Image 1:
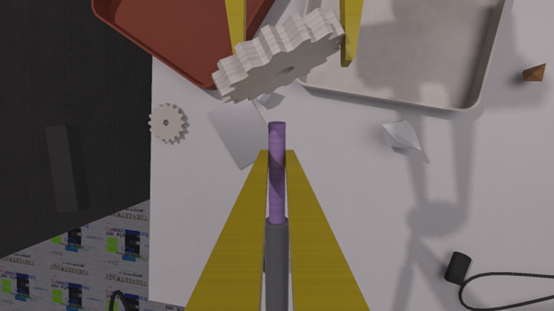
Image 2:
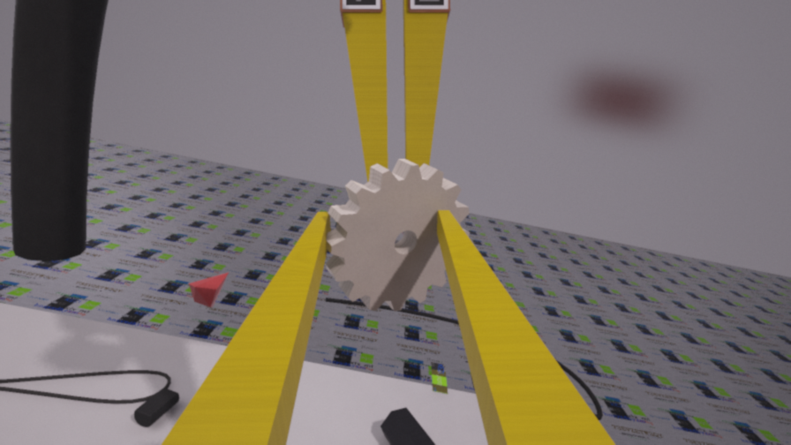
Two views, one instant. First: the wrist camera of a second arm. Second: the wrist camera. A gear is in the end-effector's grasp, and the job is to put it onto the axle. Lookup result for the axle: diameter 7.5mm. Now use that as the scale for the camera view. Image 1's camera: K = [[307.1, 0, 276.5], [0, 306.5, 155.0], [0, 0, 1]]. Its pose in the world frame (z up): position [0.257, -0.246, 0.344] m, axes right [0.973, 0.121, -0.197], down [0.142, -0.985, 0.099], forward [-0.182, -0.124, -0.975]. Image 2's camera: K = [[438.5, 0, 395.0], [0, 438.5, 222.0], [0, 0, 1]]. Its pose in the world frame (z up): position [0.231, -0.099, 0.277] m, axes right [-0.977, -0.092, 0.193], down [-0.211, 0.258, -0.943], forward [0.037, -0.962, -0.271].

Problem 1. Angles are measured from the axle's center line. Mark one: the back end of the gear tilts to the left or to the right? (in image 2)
right
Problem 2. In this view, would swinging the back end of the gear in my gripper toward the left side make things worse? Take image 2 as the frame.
No
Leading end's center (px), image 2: [393, 232]
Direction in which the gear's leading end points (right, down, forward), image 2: [-0.46, -0.34, 0.82]
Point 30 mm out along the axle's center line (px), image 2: [403, 294]
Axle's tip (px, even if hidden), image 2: [399, 273]
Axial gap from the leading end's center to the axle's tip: 21.1 mm
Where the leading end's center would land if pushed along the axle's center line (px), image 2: [392, 225]
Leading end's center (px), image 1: [284, 72]
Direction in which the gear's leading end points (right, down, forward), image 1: [0.44, 0.90, 0.00]
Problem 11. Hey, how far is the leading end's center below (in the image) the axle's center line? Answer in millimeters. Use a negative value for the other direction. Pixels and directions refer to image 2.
-17.5
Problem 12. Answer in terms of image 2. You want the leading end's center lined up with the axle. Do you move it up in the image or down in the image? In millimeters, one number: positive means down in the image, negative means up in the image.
17.5
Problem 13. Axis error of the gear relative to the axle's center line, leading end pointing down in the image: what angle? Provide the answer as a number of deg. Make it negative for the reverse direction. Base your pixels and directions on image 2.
-15
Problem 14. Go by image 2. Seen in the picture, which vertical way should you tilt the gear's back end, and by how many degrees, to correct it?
Up, 15°
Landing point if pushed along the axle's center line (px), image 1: [283, 131]
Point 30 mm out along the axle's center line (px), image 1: [276, 47]
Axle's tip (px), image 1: [276, 122]
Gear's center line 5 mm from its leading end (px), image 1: [277, 59]
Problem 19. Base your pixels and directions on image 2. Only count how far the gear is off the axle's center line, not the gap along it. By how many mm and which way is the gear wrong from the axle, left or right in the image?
2.7 mm left
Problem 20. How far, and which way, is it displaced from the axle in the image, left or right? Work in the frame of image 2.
2.7 mm left
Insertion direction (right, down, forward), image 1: [0.00, 0.96, 0.29]
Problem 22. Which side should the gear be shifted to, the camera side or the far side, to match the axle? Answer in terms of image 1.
The far side, 17.5 mm.
